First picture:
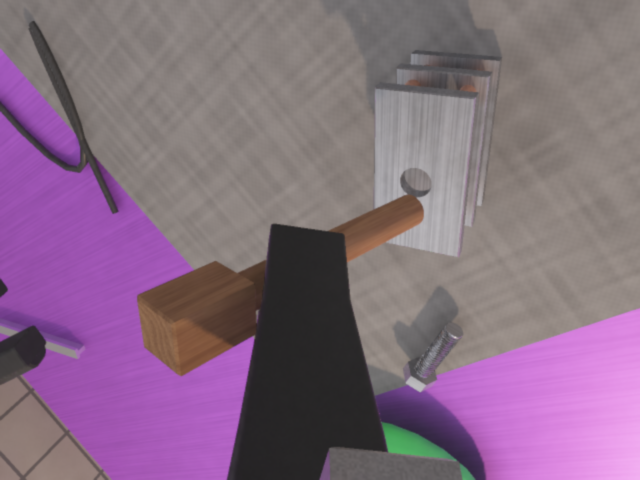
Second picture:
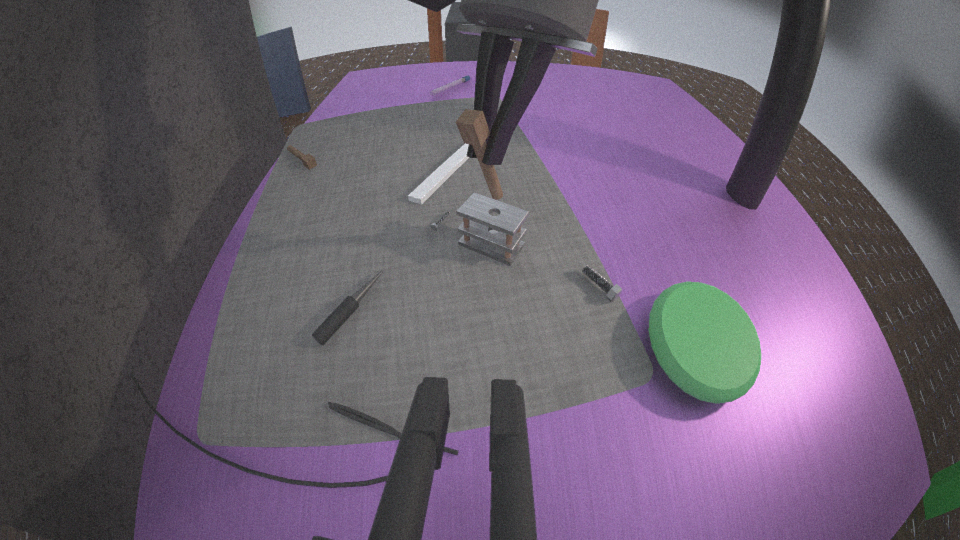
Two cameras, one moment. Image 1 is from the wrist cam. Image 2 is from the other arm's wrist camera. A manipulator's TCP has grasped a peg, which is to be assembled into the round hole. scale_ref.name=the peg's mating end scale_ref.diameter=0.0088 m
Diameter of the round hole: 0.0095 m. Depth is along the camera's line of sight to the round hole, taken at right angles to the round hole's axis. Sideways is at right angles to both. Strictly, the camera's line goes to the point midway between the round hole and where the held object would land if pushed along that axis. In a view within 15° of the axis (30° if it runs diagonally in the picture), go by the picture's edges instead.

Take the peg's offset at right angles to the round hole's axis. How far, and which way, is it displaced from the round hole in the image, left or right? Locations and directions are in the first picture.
3.0 mm right

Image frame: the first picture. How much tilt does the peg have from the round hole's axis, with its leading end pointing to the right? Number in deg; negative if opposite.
20

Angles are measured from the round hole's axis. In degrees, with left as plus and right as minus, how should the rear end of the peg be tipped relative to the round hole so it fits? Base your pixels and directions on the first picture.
-20°
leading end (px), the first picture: x=410, y=210
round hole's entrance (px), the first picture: x=415, y=182
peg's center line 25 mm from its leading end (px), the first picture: x=348, y=240
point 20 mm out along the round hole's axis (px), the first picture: x=393, y=215
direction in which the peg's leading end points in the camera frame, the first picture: [0.69, -0.33, 0.64]
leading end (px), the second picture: x=497, y=195
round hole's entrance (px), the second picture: x=494, y=212
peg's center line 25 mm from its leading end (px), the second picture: x=489, y=173
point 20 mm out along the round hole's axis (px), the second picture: x=495, y=191
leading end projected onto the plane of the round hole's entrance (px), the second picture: x=496, y=210
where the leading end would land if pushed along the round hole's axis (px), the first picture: x=425, y=186
